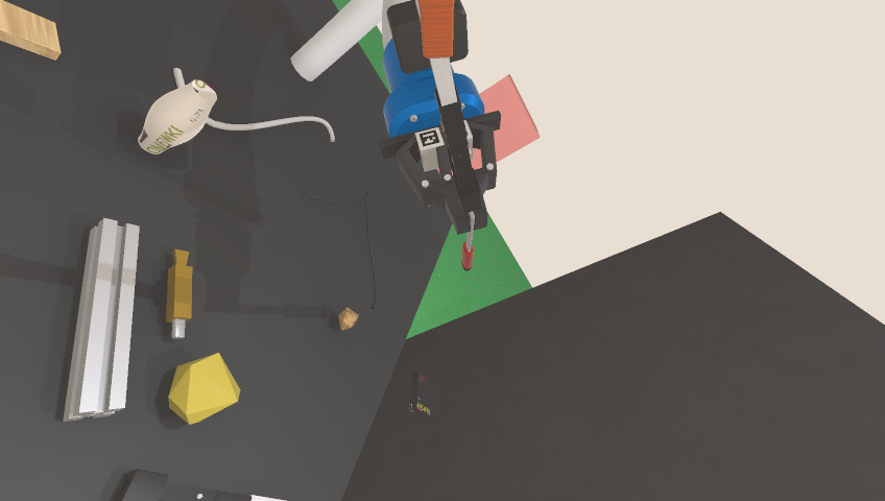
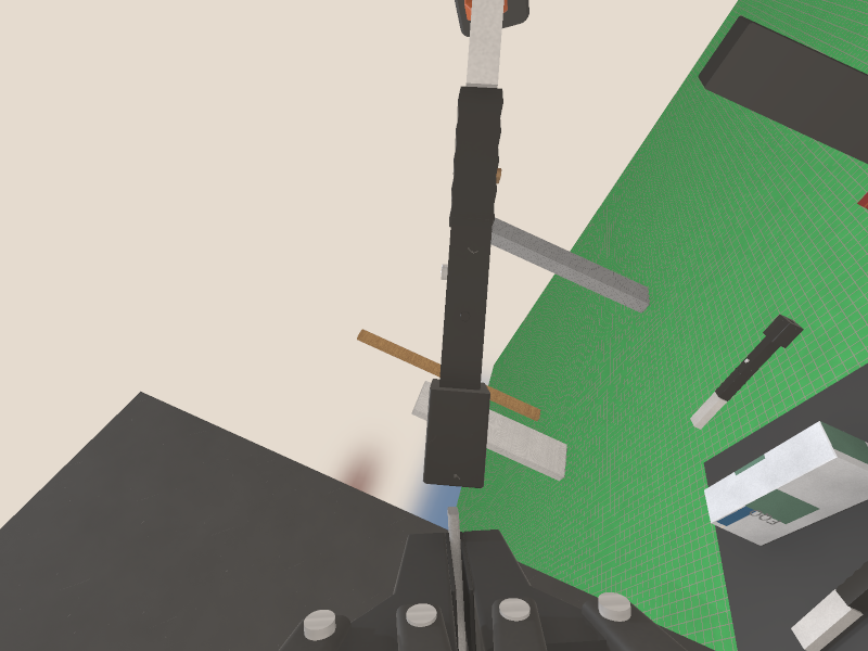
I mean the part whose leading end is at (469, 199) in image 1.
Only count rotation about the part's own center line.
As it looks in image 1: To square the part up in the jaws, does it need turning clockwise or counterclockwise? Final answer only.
clockwise
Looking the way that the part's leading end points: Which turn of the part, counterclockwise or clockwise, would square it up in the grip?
clockwise
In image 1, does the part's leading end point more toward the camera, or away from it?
away
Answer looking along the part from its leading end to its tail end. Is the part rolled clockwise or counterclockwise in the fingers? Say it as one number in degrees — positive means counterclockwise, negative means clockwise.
-11
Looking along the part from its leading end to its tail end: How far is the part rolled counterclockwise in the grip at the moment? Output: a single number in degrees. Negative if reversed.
-11
